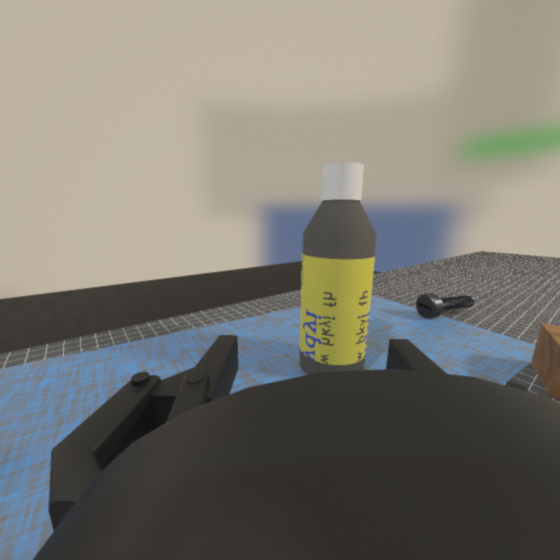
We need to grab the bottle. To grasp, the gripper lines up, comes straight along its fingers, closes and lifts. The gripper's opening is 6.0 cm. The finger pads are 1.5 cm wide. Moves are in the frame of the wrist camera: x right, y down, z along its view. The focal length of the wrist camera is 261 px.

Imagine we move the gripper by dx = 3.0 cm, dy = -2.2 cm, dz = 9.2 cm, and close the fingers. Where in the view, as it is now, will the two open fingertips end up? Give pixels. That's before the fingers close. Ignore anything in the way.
[296, 290] and [376, 291]

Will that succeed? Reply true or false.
true

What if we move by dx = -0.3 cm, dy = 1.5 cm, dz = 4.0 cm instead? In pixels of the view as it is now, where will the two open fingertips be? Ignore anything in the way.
[243, 360] and [351, 362]

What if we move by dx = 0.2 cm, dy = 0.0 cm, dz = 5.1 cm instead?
[254, 329] and [354, 331]
